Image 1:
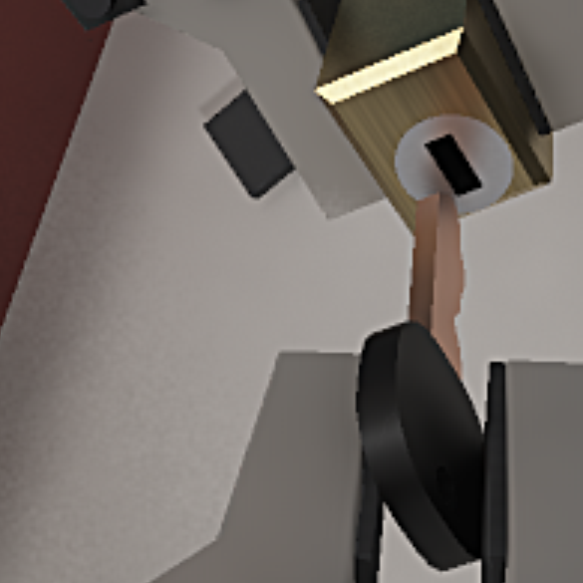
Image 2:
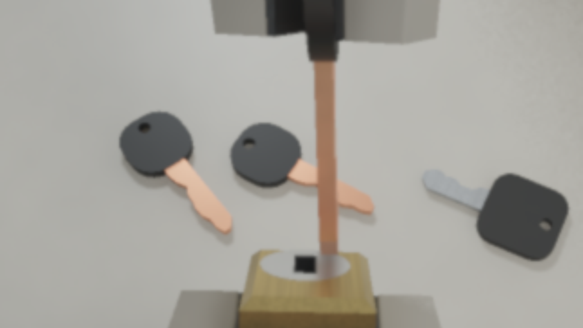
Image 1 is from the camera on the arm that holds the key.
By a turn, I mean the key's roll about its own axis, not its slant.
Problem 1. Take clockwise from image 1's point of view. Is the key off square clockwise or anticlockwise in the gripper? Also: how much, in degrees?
Anticlockwise, 27 degrees
